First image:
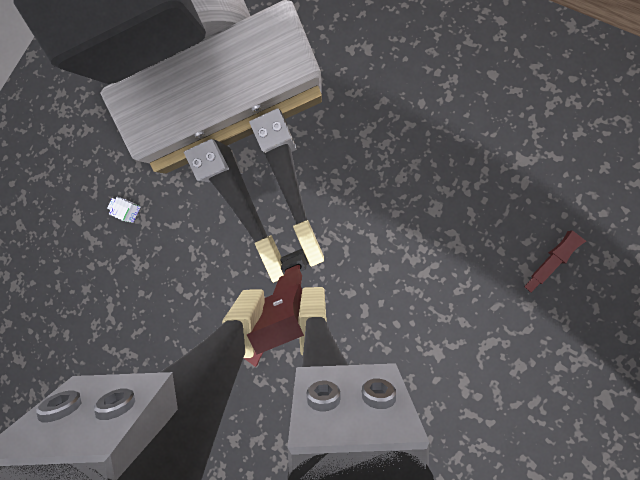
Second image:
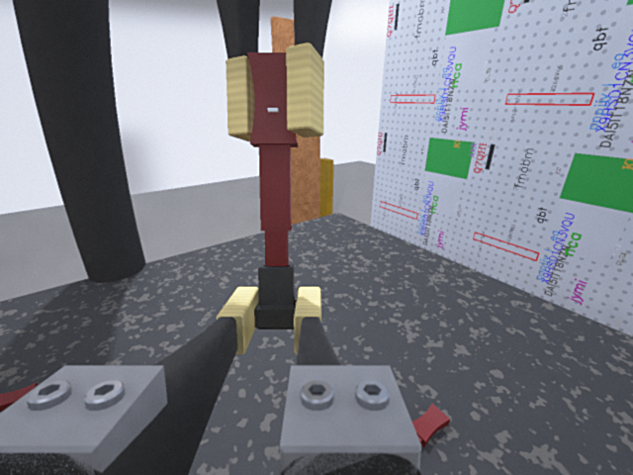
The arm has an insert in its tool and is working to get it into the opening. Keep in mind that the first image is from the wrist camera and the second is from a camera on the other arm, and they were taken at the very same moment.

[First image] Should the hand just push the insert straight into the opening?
Yes. It's lined up and straight, so slide it straight in.
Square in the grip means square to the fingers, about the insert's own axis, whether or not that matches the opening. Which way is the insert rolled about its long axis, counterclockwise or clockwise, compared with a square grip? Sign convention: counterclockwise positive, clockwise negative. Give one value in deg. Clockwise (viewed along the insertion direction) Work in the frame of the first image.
21
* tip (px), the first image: [292, 268]
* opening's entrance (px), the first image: [293, 269]
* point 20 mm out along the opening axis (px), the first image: [290, 280]
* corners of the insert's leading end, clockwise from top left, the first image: [285, 270], [298, 264], [300, 267], [286, 273]
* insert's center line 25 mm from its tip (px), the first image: [288, 283]
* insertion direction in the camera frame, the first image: [-0.01, -0.19, 0.98]
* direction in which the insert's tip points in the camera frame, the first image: [-0.01, -0.19, 0.98]
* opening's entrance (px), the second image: [276, 265]
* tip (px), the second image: [276, 265]
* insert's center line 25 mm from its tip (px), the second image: [275, 199]
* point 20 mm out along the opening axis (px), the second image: [275, 213]
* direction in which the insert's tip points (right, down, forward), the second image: [0.00, 0.99, 0.12]
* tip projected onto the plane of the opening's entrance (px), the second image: [276, 265]
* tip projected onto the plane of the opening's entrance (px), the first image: [292, 268]
